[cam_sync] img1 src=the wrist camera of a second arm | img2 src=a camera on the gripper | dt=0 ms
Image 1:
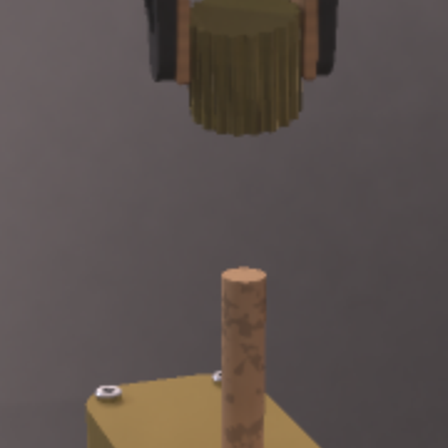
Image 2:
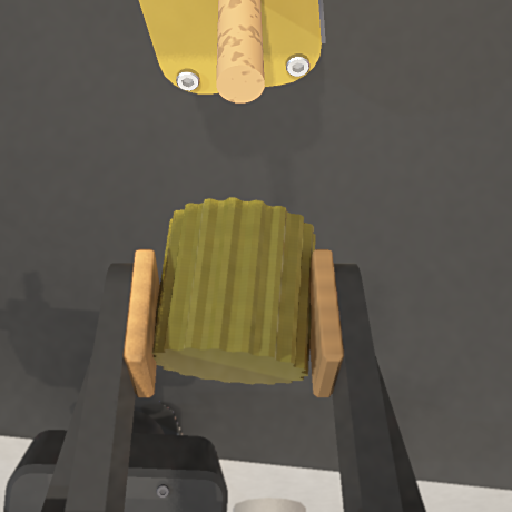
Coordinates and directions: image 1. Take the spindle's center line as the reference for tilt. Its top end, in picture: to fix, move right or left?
right

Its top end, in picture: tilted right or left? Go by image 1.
left

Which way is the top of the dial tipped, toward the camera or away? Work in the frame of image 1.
toward

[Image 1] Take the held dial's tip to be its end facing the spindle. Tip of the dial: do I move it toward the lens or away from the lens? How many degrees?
Toward the lens, 15°

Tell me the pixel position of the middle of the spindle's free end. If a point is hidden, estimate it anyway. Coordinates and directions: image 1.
(244, 274)

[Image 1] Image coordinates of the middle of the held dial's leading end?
(246, 110)

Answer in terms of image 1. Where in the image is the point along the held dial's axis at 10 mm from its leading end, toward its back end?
(243, 56)

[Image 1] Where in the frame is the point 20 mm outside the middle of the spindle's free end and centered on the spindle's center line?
(245, 163)

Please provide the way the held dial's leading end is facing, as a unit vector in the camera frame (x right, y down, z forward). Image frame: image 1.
[0.07, 0.86, 0.51]

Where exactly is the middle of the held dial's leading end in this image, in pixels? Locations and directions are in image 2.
(242, 230)

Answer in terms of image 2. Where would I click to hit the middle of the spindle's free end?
(240, 84)

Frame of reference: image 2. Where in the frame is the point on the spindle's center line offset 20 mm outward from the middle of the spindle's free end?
(241, 177)

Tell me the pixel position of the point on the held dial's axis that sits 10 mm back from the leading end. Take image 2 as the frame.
(234, 304)

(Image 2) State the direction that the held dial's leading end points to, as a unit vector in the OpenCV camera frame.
[0.10, -0.90, 0.42]

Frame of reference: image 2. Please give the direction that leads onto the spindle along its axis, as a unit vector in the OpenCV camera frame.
[0.00, -0.78, 0.63]

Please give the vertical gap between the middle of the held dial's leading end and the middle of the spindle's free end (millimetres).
29

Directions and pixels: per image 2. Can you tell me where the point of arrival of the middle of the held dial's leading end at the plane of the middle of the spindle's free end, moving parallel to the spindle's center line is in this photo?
(240, 84)

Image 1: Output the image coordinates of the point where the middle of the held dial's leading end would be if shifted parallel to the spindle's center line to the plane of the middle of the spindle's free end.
(244, 274)

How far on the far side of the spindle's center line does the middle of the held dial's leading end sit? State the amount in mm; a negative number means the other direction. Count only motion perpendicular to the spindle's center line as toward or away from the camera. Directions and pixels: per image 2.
0

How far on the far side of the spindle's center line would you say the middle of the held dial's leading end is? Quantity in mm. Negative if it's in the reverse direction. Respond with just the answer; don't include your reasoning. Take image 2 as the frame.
0
